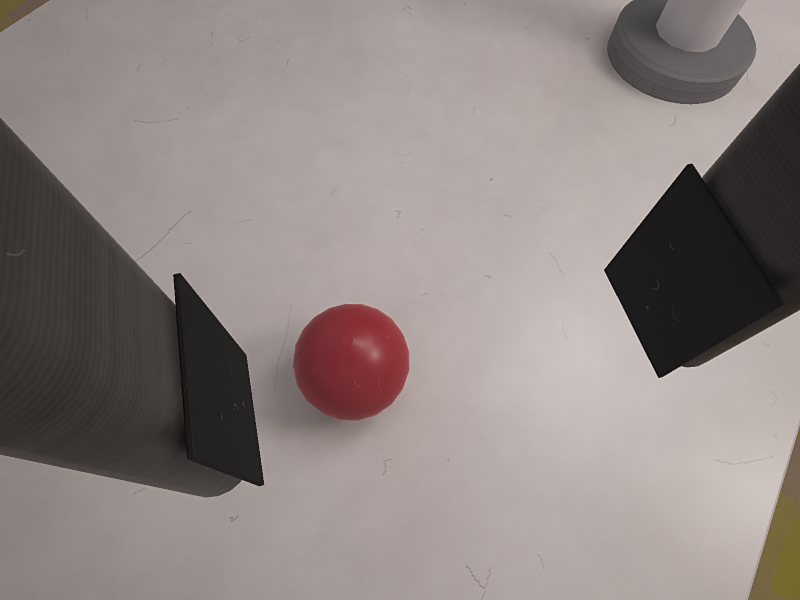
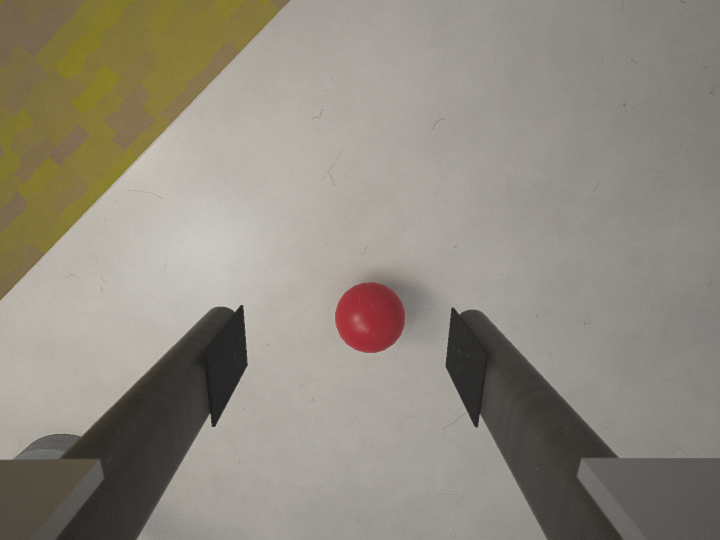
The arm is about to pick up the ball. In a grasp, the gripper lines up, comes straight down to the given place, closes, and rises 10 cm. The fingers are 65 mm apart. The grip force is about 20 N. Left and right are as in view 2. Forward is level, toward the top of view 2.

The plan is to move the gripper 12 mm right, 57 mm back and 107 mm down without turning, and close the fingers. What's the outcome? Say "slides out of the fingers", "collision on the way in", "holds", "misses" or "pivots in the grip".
slides out of the fingers

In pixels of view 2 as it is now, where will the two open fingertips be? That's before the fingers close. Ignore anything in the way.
(319, 339) and (416, 340)

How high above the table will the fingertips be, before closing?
47 mm

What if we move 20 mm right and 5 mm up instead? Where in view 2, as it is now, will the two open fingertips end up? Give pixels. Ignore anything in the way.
(305, 342) and (514, 344)

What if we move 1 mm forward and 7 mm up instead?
(238, 344) and (454, 346)
